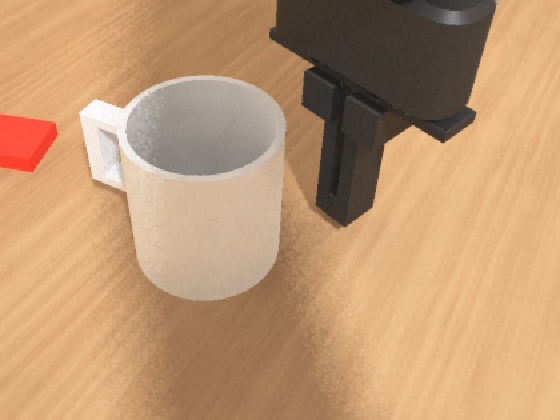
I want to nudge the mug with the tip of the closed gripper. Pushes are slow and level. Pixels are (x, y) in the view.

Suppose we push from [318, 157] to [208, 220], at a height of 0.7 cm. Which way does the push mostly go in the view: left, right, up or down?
left

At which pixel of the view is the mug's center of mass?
[194, 191]

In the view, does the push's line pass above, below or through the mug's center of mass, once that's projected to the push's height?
Through it

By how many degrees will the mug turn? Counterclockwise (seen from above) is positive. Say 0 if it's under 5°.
0
